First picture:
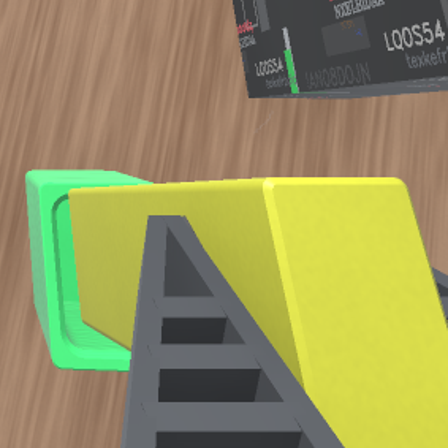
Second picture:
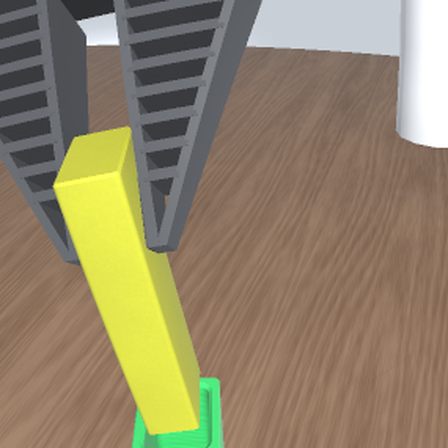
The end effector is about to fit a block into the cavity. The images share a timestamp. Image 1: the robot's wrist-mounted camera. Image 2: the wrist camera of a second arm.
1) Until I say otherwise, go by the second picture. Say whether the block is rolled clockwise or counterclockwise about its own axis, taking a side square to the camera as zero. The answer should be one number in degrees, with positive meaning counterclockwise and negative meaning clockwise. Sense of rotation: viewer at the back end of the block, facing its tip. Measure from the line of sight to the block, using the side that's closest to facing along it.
-16
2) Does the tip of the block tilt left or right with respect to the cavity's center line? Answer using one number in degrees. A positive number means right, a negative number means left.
8
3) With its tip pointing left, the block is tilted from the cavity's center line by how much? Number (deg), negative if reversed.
-8
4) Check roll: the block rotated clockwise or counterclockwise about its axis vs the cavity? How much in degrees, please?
0°
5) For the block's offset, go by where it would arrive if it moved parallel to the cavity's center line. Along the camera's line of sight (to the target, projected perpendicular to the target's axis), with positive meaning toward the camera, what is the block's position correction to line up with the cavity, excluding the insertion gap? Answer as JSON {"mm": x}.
{"mm": -5.6}
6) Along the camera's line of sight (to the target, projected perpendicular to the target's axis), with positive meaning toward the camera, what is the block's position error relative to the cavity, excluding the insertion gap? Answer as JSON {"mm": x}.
{"mm": 5.6}
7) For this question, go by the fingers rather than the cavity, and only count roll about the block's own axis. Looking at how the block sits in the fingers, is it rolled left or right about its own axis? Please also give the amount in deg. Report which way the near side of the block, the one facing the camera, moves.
0°
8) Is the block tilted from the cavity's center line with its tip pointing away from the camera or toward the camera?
away
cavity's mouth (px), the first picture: [108, 273]
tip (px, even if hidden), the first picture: [110, 254]
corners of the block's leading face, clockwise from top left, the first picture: [70, 191], [135, 191], [154, 321], [83, 321]
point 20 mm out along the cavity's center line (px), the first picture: [126, 293]
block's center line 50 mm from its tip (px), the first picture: [216, 279]
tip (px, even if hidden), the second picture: [175, 401]
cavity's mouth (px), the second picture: [177, 415]
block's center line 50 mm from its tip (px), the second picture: [131, 272]
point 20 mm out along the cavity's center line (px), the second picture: [171, 368]
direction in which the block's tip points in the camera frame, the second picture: [0.15, 0.77, 0.62]
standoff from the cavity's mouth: 11.3 mm
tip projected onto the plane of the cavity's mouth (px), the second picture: [178, 427]
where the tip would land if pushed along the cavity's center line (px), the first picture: [101, 245]
